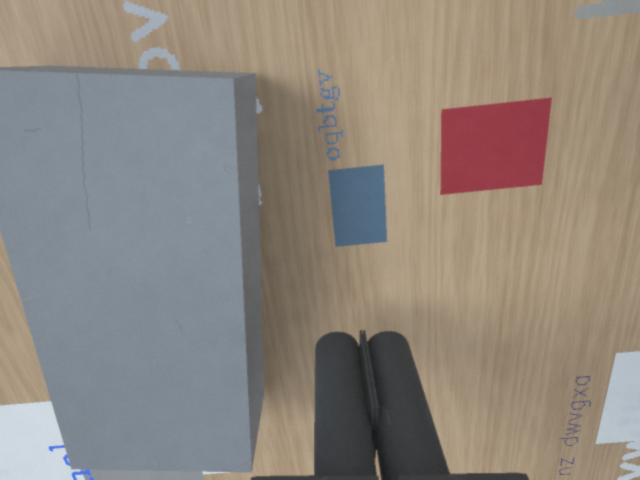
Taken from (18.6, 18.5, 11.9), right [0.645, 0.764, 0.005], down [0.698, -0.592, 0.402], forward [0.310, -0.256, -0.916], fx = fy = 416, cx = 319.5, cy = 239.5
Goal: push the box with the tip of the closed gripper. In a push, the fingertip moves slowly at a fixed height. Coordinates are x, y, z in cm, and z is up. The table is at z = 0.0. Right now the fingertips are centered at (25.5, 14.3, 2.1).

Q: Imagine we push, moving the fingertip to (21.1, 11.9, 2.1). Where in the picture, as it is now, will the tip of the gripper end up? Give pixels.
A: (193, 302)

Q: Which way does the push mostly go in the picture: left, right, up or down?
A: left

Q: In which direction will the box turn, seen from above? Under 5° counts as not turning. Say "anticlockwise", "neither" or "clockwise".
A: neither
